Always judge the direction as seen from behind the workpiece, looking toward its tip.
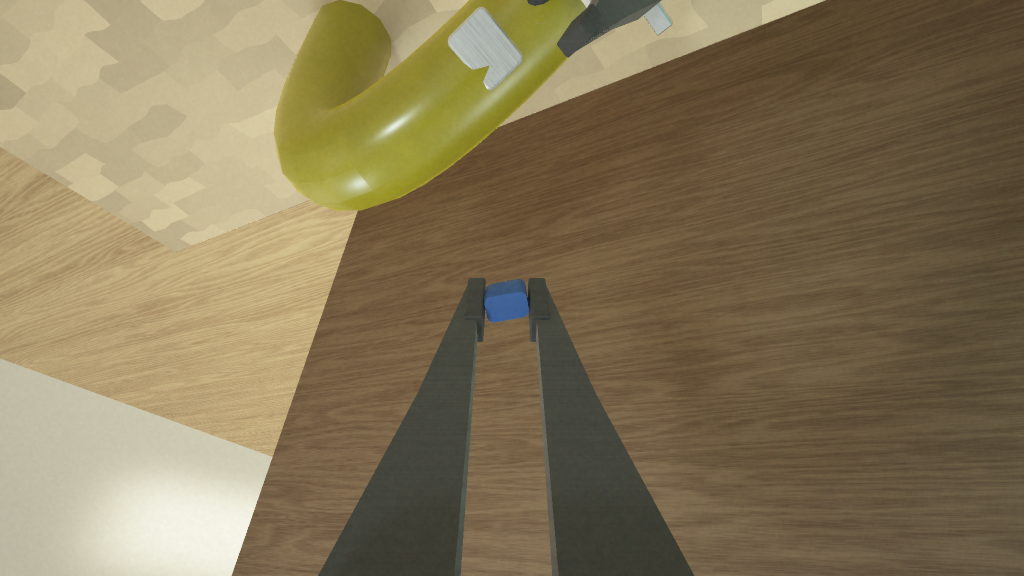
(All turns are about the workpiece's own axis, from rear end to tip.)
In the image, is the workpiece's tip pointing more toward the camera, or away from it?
Away

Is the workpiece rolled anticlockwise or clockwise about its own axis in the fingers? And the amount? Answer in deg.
11 degrees anticlockwise

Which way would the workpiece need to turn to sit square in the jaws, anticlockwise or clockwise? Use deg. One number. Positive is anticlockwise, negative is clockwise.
-11
